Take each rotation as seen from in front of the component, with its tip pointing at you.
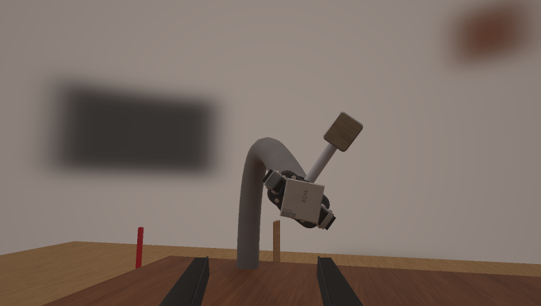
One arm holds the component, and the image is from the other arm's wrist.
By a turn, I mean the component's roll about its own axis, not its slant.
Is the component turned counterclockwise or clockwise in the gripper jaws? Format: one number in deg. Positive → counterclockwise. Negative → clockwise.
+25

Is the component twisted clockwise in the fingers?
no
